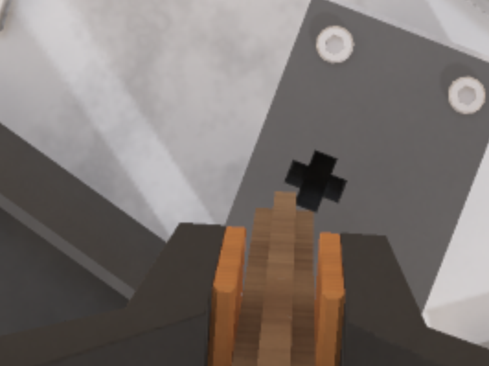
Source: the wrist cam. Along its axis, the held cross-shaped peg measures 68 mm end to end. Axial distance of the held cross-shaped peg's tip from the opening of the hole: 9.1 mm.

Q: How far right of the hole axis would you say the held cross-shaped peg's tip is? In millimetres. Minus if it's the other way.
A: -4
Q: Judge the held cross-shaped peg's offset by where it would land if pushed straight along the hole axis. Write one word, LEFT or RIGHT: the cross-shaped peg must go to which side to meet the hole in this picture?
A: RIGHT
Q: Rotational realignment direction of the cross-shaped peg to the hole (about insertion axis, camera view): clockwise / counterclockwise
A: clockwise
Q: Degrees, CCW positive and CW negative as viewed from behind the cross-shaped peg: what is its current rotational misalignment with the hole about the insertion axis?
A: 17°
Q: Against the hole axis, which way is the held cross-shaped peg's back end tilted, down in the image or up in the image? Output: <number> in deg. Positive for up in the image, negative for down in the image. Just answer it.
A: -7
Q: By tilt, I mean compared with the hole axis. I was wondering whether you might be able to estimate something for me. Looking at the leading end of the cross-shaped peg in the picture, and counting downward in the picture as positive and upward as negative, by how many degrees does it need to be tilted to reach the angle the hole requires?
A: +7°
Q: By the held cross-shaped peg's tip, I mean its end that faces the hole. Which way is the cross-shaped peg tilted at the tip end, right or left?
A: Left
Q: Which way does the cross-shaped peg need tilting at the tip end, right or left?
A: Right
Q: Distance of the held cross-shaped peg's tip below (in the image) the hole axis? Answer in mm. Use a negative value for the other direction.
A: 4
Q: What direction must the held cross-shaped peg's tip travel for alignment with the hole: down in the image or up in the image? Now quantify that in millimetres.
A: 4 mm up
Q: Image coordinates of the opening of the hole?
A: (315, 181)
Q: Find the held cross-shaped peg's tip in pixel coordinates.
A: (283, 218)
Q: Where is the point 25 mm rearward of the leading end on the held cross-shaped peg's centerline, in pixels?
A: (279, 274)
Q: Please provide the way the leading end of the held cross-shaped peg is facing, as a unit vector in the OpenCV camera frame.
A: [-0.05, -0.16, 0.99]
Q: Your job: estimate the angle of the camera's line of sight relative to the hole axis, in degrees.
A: 7
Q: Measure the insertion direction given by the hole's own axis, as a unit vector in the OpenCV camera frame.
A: [0.00, -0.04, 1.00]
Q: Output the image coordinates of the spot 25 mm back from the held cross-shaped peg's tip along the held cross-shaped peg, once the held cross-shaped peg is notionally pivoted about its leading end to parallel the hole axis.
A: (269, 248)
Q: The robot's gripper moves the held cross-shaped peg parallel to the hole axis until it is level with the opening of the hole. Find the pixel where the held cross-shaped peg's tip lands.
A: (288, 209)
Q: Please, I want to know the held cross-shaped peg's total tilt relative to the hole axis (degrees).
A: 8
